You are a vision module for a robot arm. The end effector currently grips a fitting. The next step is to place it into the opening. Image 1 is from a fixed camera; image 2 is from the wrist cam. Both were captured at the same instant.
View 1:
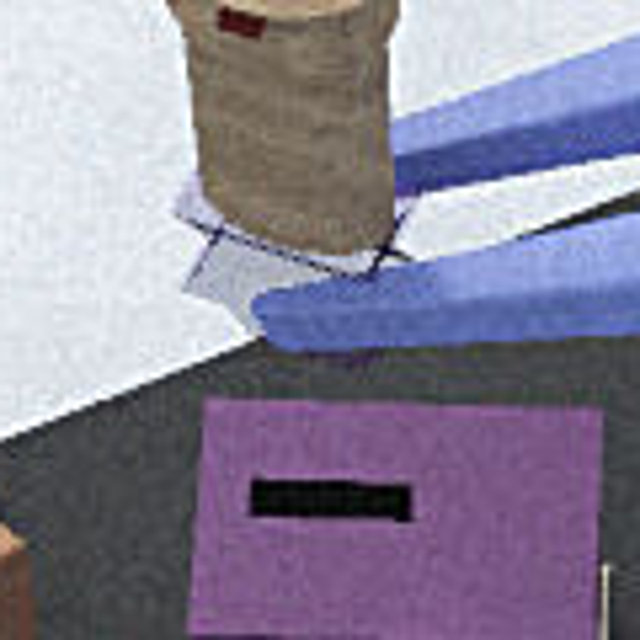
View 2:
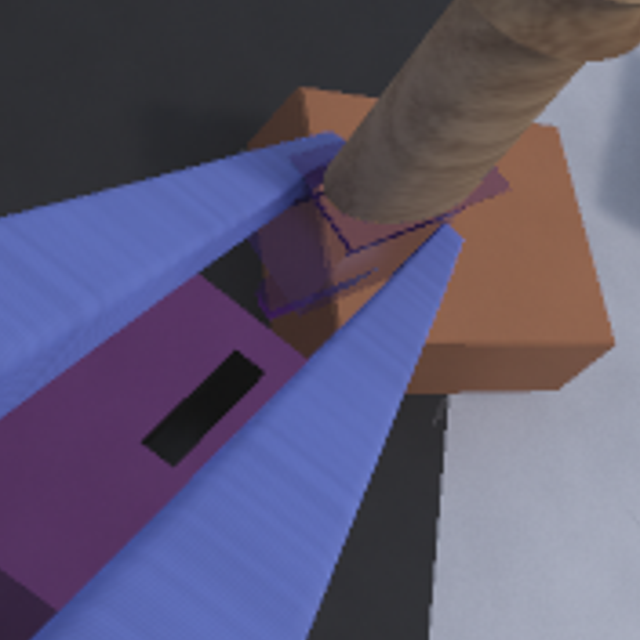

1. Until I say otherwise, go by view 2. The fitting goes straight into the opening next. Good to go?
No. Turn the fitting 20° anticlockwise, as seen from its tail end. Move the fitting 1.1 mm to the left and 1.1 mm toward the viewer. Then slide it straight in.
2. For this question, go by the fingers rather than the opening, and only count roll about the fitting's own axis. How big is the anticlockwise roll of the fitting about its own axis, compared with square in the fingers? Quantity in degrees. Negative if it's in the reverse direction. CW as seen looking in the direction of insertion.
-20
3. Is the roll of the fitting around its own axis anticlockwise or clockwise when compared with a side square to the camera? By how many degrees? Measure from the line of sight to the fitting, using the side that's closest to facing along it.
25° clockwise
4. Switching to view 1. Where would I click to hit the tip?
(309, 349)
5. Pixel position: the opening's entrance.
(330, 499)
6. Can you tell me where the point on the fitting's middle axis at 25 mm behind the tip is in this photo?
(298, 213)
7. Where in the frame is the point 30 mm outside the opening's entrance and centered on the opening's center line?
(319, 348)
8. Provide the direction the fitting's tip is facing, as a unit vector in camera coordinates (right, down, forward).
[-0.04, 0.51, 0.86]
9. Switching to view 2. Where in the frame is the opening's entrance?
(206, 405)
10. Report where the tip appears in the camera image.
(307, 295)
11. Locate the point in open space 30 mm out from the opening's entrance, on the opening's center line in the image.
(301, 289)
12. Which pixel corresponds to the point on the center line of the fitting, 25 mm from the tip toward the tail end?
(398, 183)
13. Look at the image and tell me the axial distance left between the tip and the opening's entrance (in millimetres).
28.4
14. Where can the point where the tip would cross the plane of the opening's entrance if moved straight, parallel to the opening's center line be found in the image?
(217, 404)
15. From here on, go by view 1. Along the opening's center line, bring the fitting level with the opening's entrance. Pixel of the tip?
(320, 492)
